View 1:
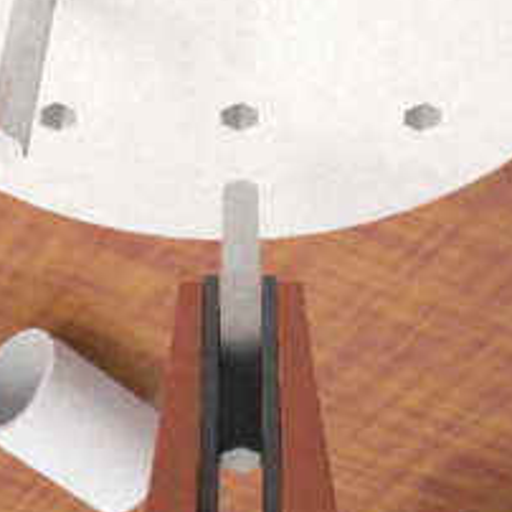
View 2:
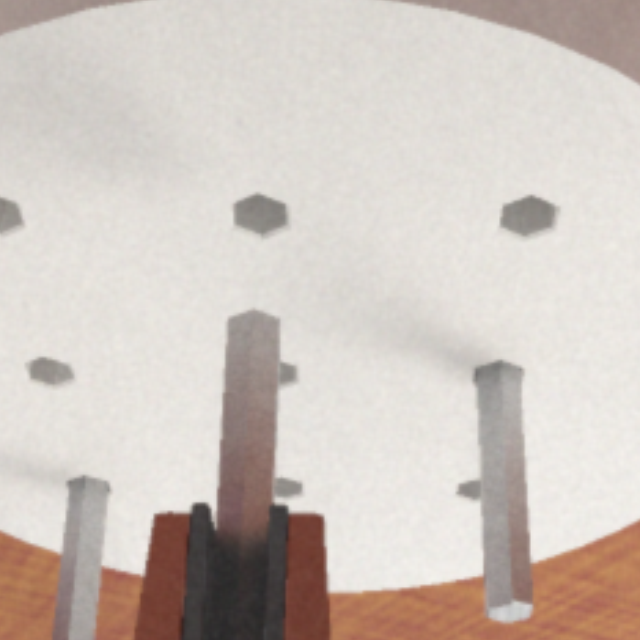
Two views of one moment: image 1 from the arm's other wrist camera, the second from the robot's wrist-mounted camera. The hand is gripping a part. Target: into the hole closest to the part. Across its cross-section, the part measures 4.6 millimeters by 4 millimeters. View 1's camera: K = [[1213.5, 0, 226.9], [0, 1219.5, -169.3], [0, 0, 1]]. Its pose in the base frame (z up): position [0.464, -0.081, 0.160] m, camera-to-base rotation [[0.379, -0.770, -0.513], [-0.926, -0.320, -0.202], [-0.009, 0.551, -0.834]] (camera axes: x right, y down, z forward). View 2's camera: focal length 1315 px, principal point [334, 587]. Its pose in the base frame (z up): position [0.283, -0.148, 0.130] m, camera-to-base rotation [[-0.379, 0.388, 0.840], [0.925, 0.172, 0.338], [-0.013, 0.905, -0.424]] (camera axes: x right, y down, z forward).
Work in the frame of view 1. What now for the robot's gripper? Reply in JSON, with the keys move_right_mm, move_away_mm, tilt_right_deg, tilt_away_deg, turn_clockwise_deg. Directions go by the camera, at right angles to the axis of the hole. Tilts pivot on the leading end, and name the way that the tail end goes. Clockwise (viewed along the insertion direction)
{"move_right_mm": 0.0, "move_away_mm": 0.0, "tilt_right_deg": 0, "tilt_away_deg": 0, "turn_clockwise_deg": 0}
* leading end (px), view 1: [240, 190]
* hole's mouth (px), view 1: [240, 119]
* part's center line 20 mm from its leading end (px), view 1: [240, 353]
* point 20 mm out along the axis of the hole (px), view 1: [240, 261]
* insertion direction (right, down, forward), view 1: [0.01, -0.55, 0.83]
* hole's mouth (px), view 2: [259, 217]
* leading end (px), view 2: [254, 324]
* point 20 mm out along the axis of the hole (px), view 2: [249, 426]
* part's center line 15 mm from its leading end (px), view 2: [246, 492]
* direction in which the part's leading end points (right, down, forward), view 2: [0.01, -0.91, 0.42]
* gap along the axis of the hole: 11 mm
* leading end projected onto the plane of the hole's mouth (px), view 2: [259, 217]
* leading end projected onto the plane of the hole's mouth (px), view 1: [240, 119]
